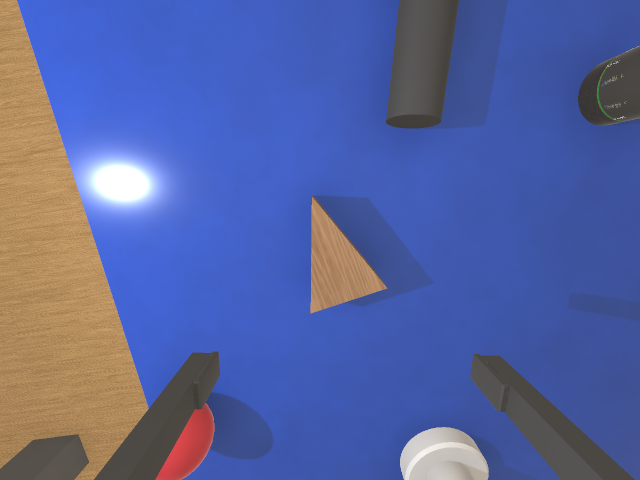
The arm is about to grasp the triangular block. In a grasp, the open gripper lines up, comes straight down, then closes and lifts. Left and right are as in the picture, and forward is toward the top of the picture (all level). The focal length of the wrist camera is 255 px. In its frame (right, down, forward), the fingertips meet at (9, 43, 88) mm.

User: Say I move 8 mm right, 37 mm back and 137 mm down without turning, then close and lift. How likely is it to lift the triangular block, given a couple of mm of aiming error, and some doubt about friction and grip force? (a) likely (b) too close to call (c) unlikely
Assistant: b
